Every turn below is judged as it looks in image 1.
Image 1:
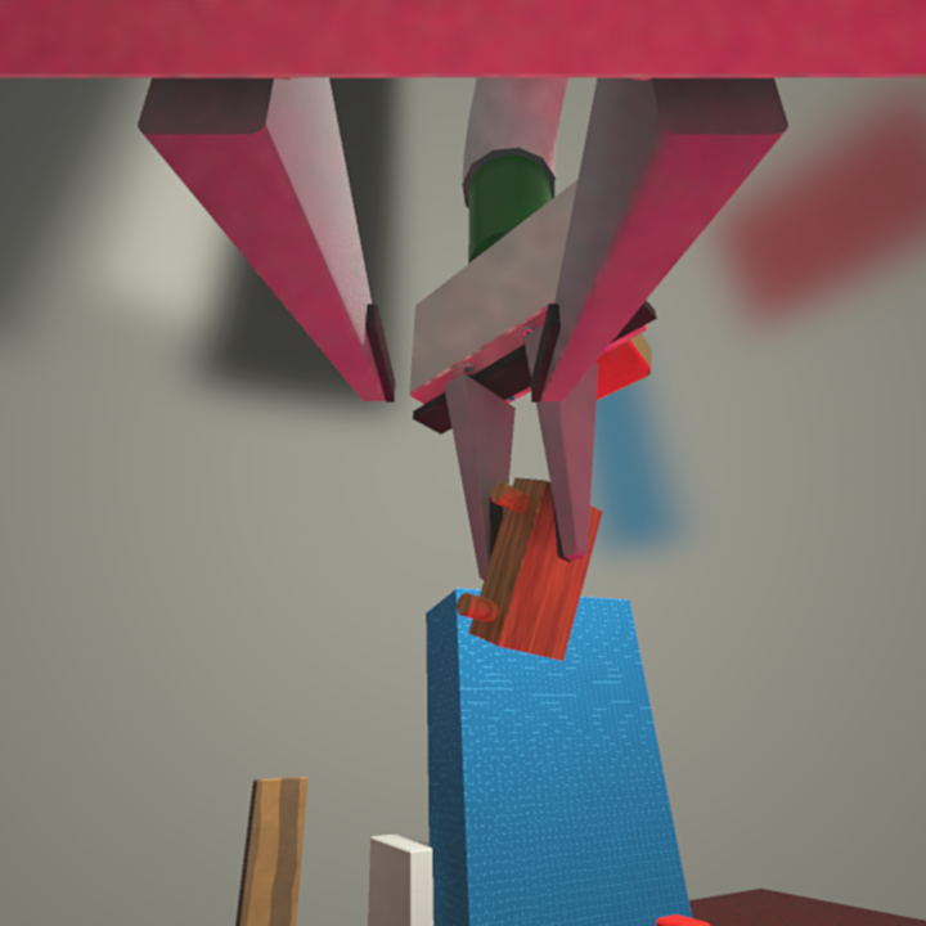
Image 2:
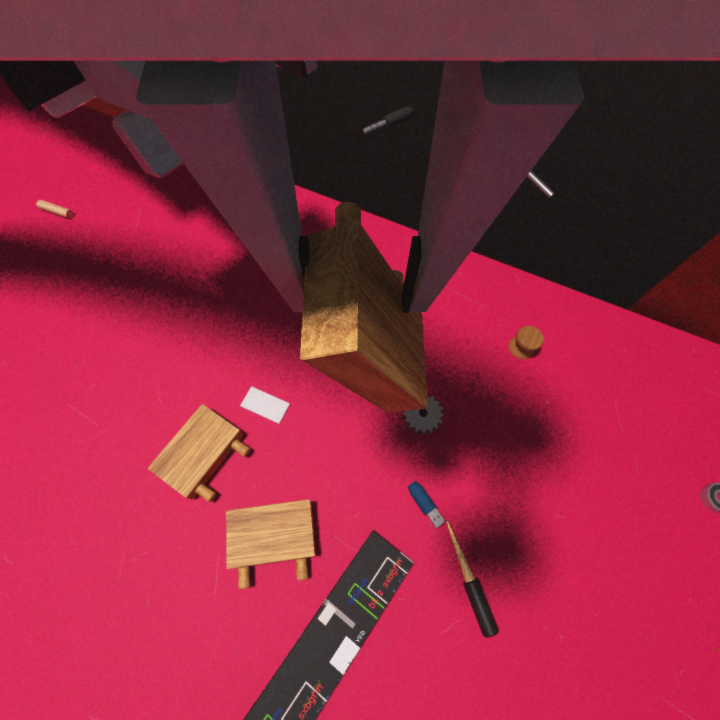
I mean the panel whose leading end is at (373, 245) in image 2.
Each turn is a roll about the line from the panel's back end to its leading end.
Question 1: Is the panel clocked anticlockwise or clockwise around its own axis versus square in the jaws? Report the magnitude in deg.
24° clockwise

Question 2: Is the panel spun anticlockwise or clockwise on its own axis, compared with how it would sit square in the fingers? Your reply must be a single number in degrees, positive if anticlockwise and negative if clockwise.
-24
